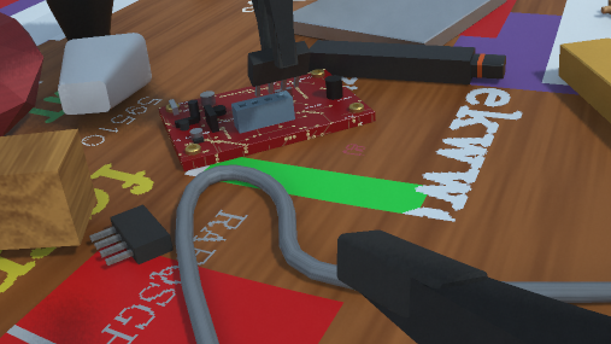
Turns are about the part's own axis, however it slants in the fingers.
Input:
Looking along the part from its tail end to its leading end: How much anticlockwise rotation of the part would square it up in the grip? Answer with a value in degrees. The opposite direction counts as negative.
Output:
0
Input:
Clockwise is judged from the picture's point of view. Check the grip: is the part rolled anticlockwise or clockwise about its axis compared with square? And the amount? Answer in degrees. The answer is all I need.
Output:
0°
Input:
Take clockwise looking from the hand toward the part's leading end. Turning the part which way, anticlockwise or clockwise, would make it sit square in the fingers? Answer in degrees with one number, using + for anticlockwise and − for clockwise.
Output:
0
